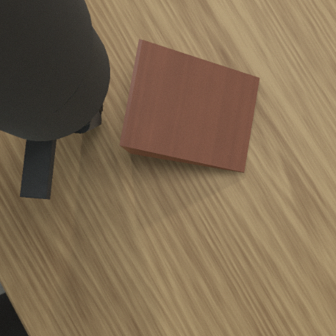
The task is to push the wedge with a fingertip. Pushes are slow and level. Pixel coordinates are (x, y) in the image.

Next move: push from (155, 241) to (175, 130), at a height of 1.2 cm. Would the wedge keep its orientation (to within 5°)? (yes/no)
yes

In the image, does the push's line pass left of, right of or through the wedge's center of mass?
Through it

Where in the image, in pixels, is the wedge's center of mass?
(177, 109)

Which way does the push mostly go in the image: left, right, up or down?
up
